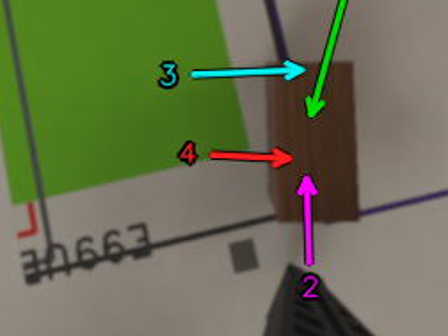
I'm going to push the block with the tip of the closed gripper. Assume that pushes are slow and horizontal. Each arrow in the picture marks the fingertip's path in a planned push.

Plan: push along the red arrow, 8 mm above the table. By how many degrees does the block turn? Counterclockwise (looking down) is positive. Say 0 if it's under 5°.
38

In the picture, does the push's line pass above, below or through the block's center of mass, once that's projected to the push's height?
Below it

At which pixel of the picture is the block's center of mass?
(306, 132)

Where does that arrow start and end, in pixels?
From (212, 154) to (288, 158)
